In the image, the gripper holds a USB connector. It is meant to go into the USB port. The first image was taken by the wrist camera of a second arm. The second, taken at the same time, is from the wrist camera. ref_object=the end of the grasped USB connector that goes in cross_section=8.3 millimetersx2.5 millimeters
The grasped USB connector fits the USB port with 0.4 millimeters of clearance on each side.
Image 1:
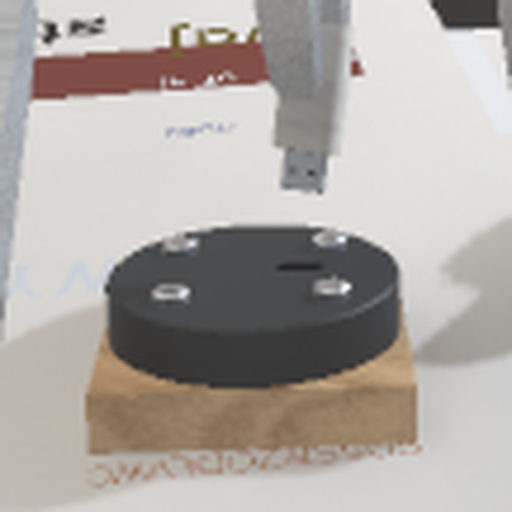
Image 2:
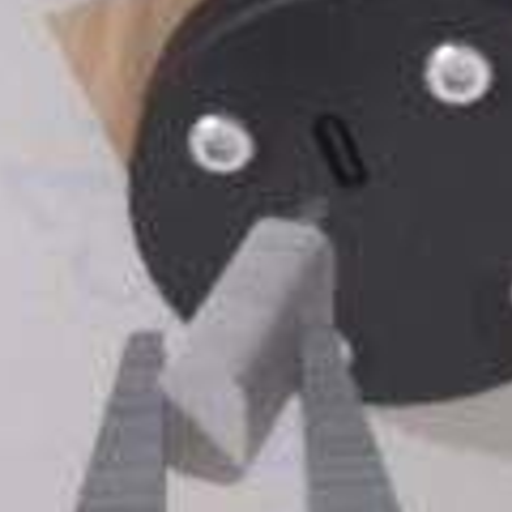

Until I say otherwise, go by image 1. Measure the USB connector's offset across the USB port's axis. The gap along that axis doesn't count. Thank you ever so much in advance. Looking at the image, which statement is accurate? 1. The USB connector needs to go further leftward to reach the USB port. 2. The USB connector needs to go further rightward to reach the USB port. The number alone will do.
1
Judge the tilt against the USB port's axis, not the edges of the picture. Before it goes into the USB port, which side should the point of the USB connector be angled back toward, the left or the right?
It should be angled back toward the right.
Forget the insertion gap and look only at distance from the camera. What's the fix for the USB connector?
Move it toward the camera.
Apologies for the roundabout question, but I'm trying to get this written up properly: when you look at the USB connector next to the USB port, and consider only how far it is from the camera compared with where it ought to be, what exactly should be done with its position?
Move it closer to the camera
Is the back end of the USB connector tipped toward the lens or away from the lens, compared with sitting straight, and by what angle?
Away from the lens, 14°
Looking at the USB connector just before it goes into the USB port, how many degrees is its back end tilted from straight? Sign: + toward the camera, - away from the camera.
-14°
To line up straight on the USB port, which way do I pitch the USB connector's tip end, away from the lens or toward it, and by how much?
Away from the lens, 14°
